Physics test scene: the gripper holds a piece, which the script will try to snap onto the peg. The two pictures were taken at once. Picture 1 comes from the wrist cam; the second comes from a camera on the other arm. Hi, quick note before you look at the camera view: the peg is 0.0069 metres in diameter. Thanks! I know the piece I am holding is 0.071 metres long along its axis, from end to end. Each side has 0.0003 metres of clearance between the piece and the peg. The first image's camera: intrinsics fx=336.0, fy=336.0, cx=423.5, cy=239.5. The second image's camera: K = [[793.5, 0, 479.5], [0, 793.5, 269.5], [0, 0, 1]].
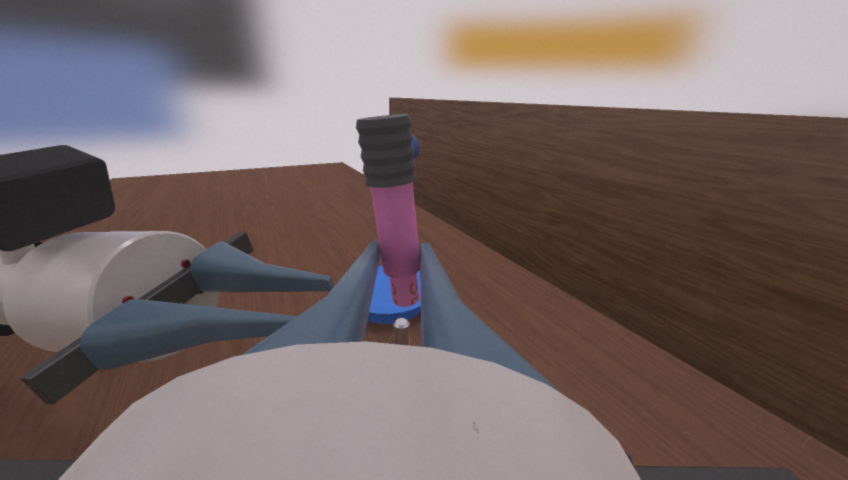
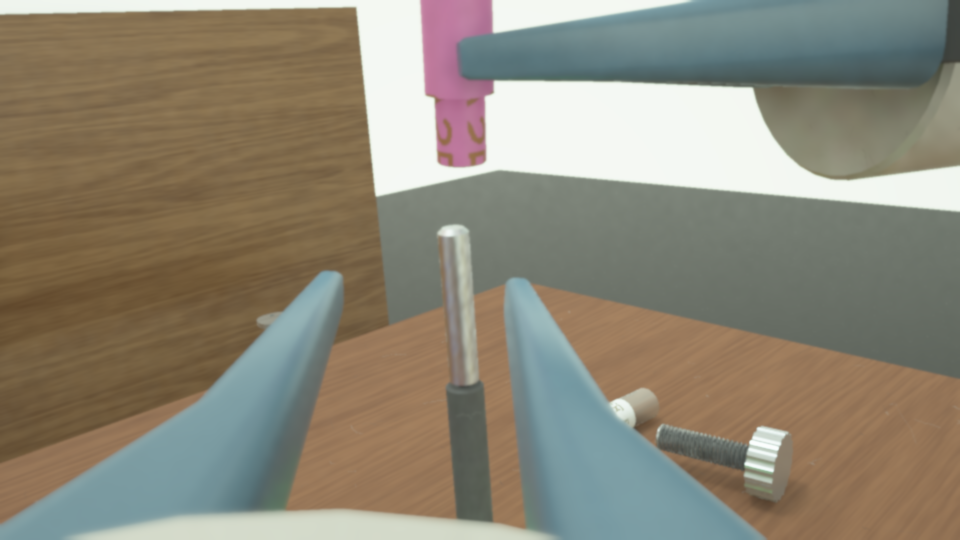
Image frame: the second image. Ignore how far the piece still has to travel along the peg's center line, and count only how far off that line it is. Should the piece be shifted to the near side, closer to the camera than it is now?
Yes
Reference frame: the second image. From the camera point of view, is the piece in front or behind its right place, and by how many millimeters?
Behind, 2.9 mm
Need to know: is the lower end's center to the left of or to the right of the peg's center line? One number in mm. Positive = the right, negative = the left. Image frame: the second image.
3.0
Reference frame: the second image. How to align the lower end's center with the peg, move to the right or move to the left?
left
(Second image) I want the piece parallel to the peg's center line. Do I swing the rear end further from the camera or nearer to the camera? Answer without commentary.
further
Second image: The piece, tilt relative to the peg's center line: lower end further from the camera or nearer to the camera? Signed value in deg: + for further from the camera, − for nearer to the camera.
6
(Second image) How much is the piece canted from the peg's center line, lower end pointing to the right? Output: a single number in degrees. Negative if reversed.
-2
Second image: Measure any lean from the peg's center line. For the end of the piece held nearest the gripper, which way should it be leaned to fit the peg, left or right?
left
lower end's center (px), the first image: (406, 299)
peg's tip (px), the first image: (401, 321)
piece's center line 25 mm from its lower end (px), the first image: (399, 244)
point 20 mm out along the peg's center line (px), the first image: (401, 281)
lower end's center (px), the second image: (461, 161)
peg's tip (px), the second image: (452, 227)
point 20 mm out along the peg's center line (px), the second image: (445, 135)
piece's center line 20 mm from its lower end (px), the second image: (458, 67)
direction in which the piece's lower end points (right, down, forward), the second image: [0.03, 0.93, 0.37]
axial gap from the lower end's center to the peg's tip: 13.7 mm
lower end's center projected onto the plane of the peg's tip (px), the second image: (466, 223)
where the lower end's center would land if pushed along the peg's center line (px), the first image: (406, 326)
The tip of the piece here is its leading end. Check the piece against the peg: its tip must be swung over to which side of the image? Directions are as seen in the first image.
Left
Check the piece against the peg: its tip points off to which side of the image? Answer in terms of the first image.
Right
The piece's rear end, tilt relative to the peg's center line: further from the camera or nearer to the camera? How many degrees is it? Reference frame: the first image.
0 deg
